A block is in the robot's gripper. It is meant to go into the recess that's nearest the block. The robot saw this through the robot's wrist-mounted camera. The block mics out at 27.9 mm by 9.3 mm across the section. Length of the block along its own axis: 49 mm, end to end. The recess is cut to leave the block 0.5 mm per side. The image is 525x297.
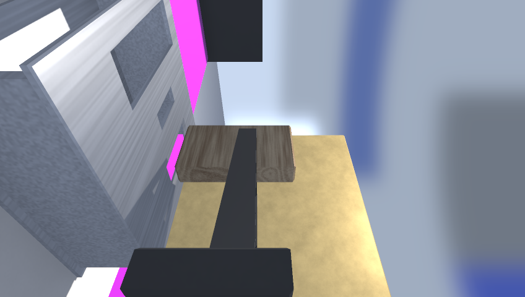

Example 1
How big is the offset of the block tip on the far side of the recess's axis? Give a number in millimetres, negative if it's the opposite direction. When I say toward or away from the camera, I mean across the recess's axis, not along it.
0.0
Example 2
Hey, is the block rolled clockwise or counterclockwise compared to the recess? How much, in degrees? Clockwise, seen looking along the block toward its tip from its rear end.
1 degree clockwise
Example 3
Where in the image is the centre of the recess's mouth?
(179, 151)
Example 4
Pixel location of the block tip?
(183, 152)
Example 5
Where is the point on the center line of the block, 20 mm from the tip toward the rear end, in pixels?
(227, 152)
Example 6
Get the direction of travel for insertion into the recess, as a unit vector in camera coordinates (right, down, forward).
[-1.00, 0.00, 0.00]
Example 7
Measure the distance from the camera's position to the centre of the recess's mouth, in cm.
13.0 cm
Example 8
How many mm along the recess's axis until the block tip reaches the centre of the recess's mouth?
1.9 mm
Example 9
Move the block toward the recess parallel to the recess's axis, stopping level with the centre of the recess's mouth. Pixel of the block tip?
(179, 152)
